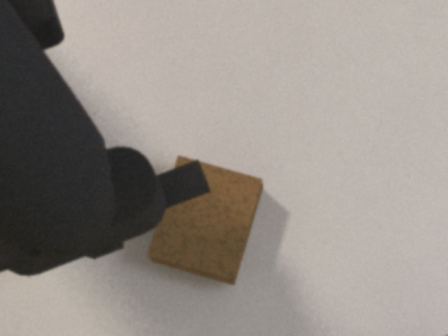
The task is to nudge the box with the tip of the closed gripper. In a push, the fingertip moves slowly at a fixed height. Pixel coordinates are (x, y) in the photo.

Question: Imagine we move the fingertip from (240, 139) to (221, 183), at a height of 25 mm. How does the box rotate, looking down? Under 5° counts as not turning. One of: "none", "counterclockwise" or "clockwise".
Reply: none
